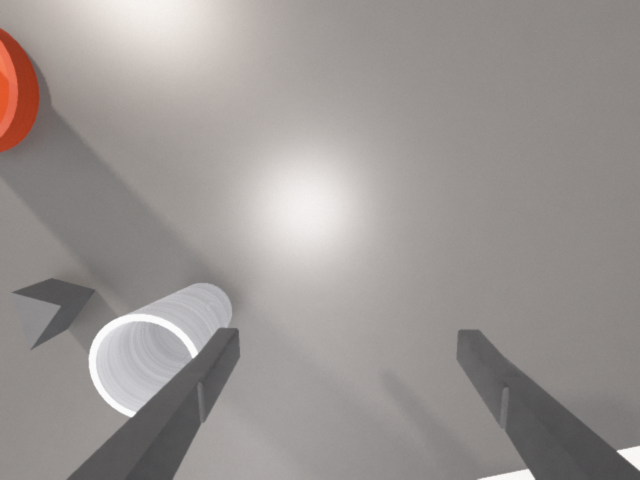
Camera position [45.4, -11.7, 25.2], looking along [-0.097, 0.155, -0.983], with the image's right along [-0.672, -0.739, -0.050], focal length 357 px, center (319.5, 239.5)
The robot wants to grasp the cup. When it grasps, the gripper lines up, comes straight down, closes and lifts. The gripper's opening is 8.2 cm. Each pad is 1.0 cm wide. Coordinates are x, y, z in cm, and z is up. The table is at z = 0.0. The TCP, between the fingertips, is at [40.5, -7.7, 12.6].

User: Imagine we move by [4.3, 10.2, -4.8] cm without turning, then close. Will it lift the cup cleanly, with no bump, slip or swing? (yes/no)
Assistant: yes
